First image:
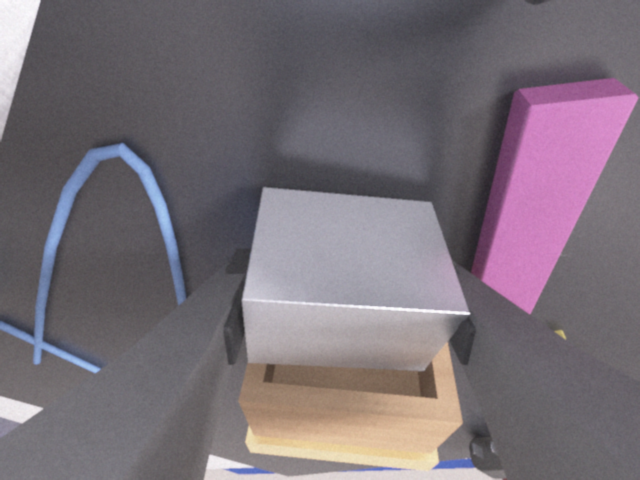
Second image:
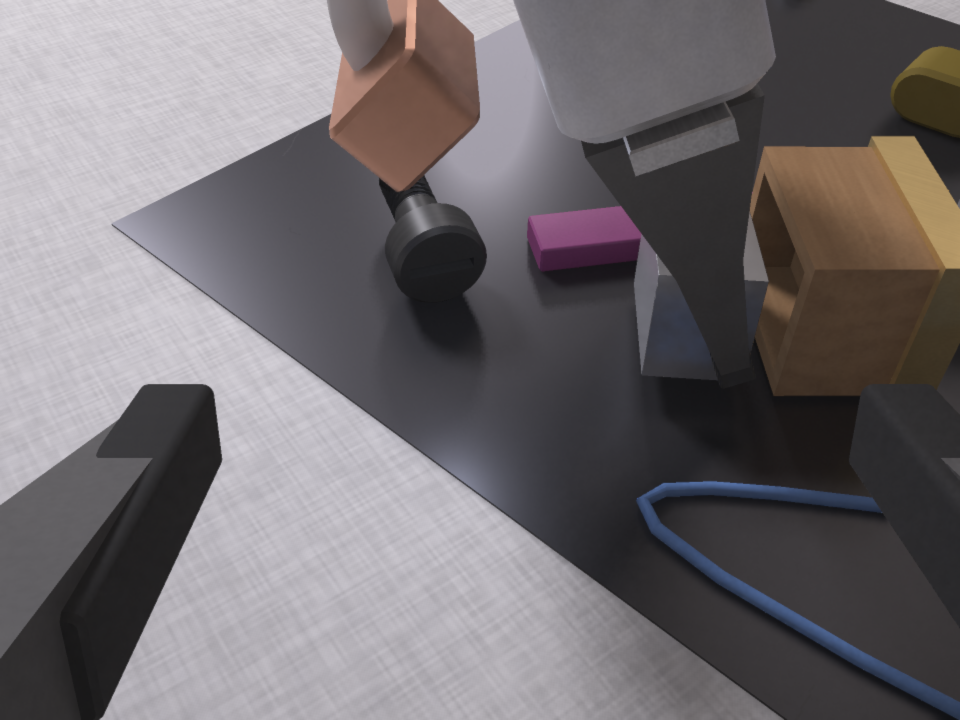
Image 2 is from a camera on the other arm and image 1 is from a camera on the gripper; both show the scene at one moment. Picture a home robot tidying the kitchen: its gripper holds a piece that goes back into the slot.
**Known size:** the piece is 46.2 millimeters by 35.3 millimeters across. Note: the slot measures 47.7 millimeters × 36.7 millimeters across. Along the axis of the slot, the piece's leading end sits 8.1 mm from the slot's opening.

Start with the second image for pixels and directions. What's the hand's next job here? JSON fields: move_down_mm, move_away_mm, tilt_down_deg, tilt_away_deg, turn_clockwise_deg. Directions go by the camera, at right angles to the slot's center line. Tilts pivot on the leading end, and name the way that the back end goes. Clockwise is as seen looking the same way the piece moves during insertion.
{"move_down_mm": -4.9, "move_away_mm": 2.9, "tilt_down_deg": 4, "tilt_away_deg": -4, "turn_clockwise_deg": 5}
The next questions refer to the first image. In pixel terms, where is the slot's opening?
[350, 329]
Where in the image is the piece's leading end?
[335, 308]
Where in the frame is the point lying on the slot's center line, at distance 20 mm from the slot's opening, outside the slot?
[357, 292]
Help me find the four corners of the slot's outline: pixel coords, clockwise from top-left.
[284, 276], [421, 288], [437, 399], [262, 382]
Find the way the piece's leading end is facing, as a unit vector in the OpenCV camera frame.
[-0.11, 0.68, 0.72]
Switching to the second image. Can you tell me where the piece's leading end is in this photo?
[744, 285]
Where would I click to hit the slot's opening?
[768, 269]
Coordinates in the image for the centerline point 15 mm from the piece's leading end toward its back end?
[693, 282]
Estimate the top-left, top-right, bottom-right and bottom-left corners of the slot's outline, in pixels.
[764, 172], [804, 272], [773, 369], [739, 266]
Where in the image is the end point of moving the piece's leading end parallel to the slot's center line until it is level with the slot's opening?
[771, 285]
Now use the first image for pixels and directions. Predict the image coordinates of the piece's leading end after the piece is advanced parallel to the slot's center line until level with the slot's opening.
[334, 322]
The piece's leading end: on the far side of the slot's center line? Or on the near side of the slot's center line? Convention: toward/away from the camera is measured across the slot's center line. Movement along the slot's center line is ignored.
Far side
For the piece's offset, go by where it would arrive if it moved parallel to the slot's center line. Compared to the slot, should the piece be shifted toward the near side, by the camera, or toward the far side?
Toward the near side, 1.6 mm.
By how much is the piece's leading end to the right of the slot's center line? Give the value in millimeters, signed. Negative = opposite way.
-5.5
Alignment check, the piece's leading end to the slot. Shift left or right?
Right
